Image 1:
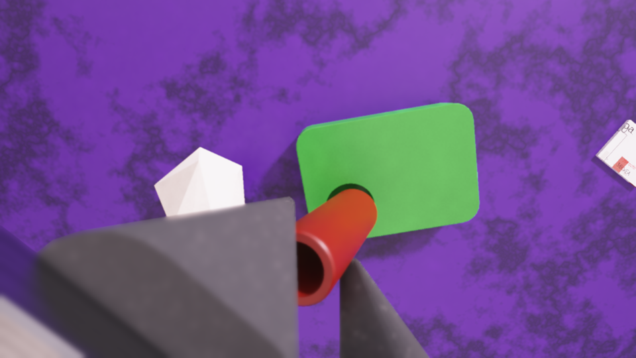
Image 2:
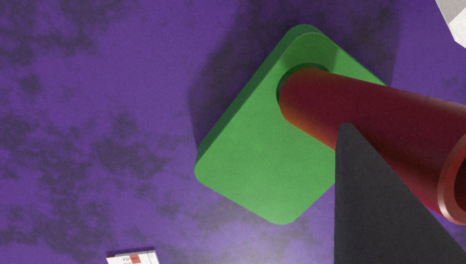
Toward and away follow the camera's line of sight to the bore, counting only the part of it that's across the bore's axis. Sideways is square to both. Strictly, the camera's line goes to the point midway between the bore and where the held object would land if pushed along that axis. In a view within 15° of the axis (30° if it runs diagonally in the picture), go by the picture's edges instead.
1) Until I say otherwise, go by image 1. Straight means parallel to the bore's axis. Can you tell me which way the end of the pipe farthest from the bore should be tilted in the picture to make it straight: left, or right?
Right
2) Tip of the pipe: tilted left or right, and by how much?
Right by 17°
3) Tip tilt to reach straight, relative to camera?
11° toward the camera.
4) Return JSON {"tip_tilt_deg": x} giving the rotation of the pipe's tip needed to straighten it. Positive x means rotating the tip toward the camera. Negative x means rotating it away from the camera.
{"tip_tilt_deg": 11}
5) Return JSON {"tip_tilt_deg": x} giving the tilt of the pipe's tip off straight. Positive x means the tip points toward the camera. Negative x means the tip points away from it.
{"tip_tilt_deg": -11}
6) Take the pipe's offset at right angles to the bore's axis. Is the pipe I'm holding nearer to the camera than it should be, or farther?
It's farther than it should be.
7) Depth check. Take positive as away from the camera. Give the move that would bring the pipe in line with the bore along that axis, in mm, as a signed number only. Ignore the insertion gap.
-1.1
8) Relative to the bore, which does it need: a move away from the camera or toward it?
toward
